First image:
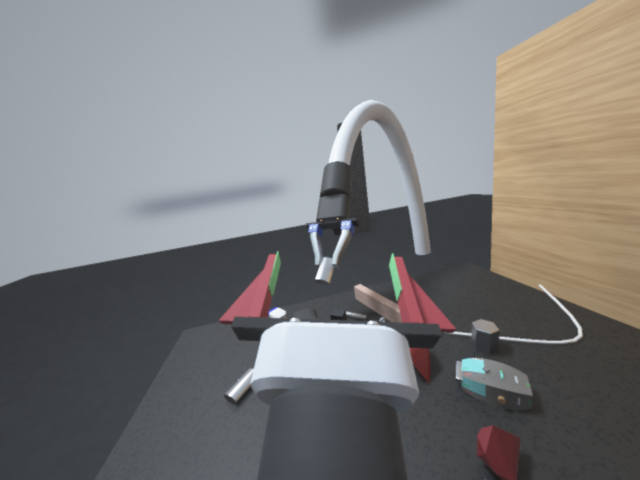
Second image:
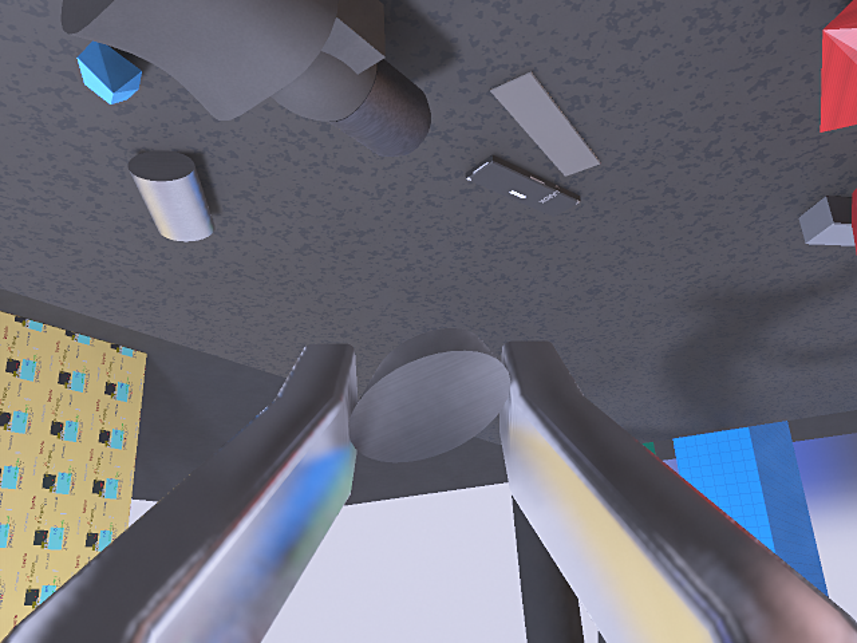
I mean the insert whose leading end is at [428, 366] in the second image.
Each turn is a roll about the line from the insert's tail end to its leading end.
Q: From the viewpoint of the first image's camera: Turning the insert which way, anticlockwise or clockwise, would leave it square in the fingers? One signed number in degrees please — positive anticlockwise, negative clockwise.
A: 23

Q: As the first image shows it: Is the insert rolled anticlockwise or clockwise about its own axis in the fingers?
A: clockwise

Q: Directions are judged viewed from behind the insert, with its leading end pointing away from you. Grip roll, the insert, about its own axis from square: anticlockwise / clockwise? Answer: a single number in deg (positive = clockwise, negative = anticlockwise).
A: -23

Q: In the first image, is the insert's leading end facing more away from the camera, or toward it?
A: toward
